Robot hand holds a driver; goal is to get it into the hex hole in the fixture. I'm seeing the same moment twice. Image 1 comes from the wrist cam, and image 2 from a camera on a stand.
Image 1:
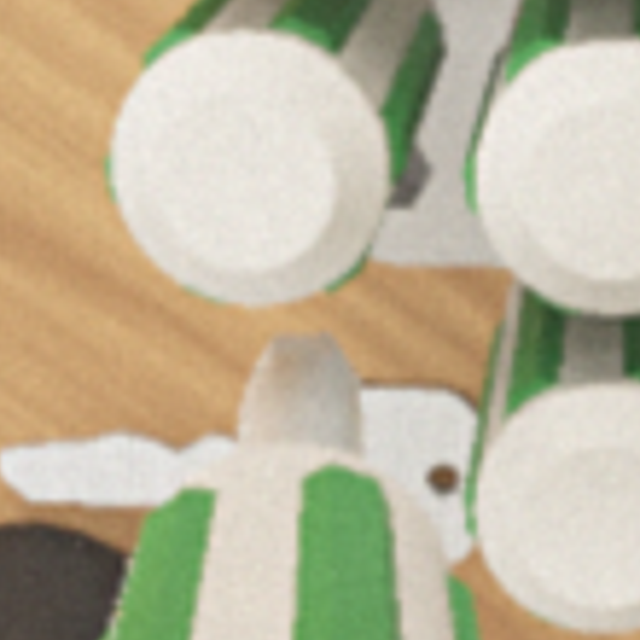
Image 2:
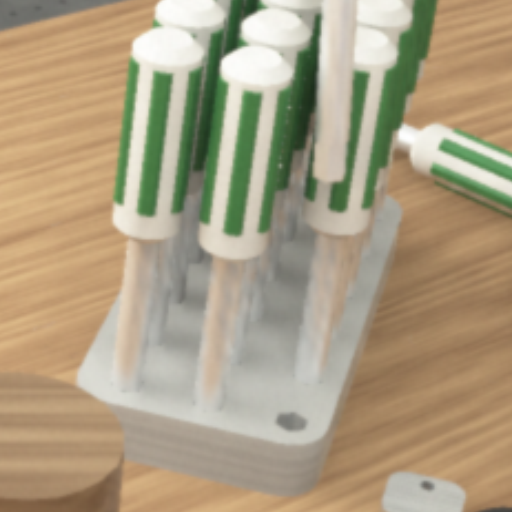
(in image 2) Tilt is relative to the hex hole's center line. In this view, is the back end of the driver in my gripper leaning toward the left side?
Yes

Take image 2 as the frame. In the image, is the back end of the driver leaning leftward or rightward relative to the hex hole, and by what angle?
Leftward, 5.1°

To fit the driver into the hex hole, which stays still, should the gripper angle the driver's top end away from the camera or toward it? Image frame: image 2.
Angle the top end 6.8 degrees toward the camera.
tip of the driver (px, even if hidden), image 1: [304, 380]
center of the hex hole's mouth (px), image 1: [389, 171]
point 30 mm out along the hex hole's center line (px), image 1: [360, 246]
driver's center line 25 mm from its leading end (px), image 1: [300, 457]
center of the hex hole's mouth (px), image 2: [291, 421]
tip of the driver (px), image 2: [329, 177]
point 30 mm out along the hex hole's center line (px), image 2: [307, 324]
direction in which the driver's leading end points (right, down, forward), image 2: [-0.04, 0.93, 0.36]
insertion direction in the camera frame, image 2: [-0.12, 0.87, 0.48]
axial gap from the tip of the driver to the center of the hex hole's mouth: 72.3 mm
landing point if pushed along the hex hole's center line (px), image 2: [289, 421]
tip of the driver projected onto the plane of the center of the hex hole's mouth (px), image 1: [389, 164]
